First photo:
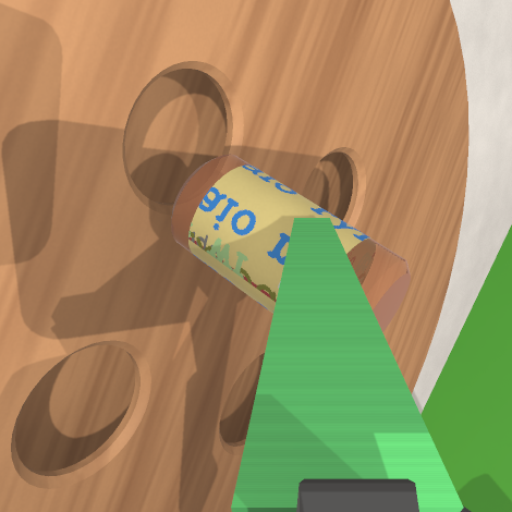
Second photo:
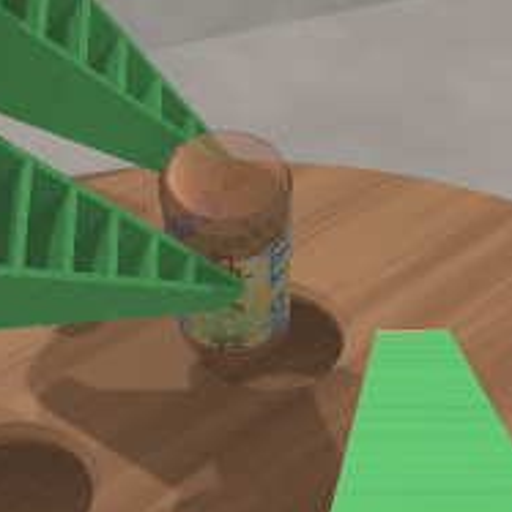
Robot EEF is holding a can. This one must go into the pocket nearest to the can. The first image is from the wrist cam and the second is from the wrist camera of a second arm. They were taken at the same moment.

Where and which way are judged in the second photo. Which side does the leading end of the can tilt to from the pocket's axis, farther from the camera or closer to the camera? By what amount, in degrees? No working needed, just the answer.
16 degrees farther
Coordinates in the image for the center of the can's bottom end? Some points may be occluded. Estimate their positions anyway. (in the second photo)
(233, 320)
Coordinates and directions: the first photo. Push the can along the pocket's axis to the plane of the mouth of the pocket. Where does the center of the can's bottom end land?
(173, 185)
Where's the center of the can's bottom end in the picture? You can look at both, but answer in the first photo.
(204, 197)
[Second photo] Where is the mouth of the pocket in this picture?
(270, 332)
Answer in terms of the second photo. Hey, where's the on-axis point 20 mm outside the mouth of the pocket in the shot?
(271, 264)
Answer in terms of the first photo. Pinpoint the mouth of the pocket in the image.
(188, 140)
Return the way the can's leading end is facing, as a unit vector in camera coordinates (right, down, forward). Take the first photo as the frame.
[-0.76, -0.48, 0.43]
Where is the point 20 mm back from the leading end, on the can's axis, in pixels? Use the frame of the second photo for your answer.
(230, 267)
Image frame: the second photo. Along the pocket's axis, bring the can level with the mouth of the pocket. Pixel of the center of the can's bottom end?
(234, 356)
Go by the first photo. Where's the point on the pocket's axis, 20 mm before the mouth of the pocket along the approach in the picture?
(247, 159)
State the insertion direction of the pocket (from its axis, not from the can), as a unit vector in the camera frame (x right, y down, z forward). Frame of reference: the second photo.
[-0.05, 0.70, 0.71]
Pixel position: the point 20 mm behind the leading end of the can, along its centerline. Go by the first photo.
(269, 241)
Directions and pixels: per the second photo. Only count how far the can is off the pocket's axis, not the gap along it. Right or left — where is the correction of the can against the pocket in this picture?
Right
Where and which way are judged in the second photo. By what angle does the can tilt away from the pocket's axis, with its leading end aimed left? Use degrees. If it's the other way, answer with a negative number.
-1
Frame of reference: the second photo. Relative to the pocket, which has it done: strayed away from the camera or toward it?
toward
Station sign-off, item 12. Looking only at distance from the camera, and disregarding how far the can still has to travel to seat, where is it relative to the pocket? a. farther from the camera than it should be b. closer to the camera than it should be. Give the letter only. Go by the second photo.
b
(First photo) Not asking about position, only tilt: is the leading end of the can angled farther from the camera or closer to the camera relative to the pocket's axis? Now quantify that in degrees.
12 degrees closer
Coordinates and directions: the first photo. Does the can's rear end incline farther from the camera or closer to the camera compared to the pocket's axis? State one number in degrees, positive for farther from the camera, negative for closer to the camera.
12
